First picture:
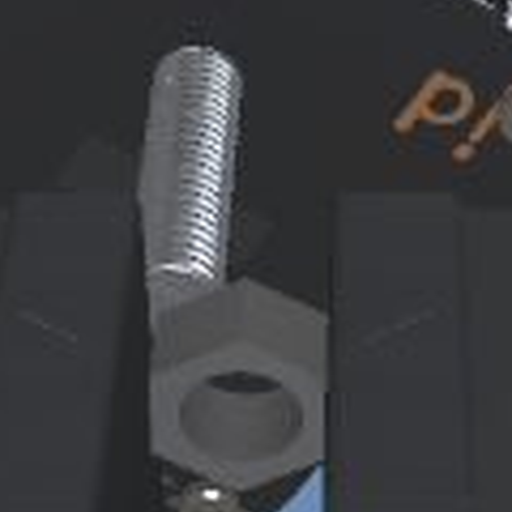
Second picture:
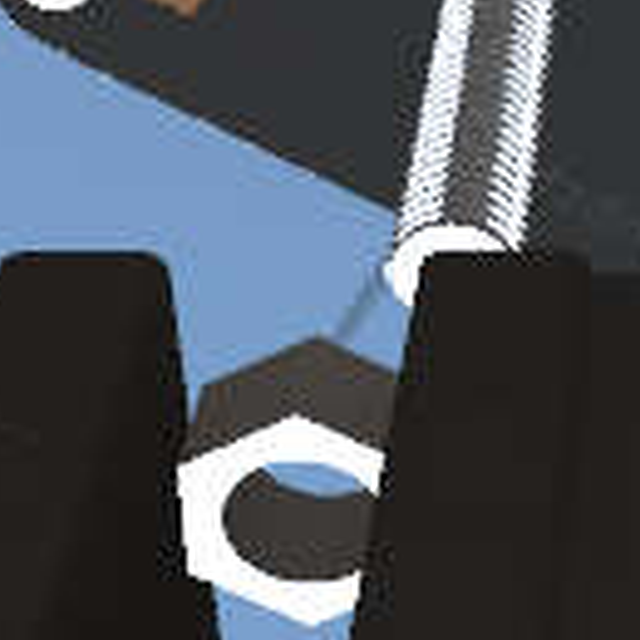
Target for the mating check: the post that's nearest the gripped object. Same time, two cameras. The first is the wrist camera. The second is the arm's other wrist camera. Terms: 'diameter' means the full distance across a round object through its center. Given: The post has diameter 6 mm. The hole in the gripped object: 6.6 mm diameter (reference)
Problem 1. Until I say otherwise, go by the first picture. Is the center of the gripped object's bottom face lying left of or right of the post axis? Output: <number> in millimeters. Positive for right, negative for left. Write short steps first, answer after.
Leading end at (246, 350), post at (171, 304)
Gap along the axis ≈ 6.8 mm
Pushed straight on, it lands at (252, 267)
Its miss has a component of 77.2 px right
Scale that way ≈ 17.28 px/mm
Offset = 77.2 / 17.28 = 4.5 mm
Final answer: +4.5

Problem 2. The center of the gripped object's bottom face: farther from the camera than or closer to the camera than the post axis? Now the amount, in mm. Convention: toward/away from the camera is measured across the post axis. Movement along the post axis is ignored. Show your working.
The first picture: leading end at (246, 350), post at (171, 304)
The second picture: leading end at (323, 434), post at (453, 275)
Let g be the gap along the axis, d the offset away from the first picture's camera, and s the offset to the right in the first picture
s ≈ 4.5 mm
In the first picture it looks 2.0 mm out along the axis: 0.68 g + 0.74 d - 0.02 s = 2.0
In the second picture it looks 7.2 mm out along the axis: 0.63 g - 0.77 d + 0.06 s = 7.2
Solving: g = 6.8 mm, d = -3.4 mm
Final answer: Closer, 3.4 mm

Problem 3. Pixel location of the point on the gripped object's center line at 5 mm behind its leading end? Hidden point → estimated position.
(241, 416)

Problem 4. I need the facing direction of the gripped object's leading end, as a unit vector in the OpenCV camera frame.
[0.00, -0.53, 0.85]

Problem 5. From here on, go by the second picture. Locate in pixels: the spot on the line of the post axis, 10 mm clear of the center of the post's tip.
(426, 434)

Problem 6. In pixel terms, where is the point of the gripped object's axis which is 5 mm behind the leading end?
(304, 521)

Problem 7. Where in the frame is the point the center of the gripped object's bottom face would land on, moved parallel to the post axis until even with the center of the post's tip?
(347, 327)

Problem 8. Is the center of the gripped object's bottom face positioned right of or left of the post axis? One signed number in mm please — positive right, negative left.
-4.1

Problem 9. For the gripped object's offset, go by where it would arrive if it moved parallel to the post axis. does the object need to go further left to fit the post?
no
